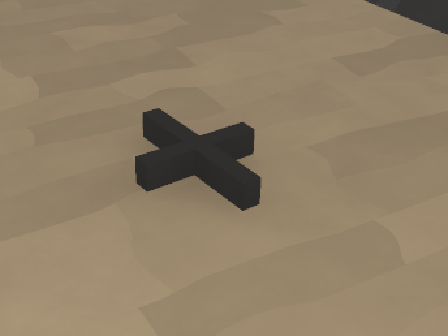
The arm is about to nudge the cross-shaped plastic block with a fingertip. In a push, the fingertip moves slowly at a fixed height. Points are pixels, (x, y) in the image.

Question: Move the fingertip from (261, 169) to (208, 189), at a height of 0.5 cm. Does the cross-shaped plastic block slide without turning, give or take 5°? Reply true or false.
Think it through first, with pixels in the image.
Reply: In the image, it goes mostly left.
The center of mass is at (197, 155). Projected to the push's height, it's at (197, 162).
The push's line passes below the center of mass.
Pushing left, below the center of mass, turns it clockwise.
Answer: false
